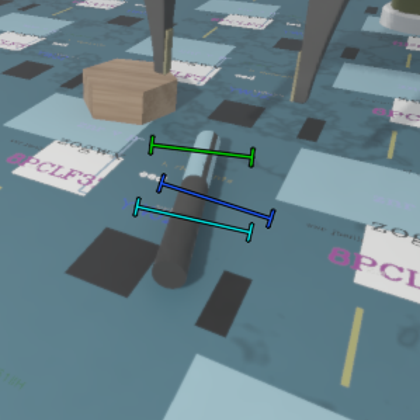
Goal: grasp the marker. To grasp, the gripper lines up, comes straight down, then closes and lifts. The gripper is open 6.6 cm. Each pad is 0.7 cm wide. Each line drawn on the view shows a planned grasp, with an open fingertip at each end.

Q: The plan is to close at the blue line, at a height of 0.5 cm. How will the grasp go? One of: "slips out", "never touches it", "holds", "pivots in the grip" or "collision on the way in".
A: holds
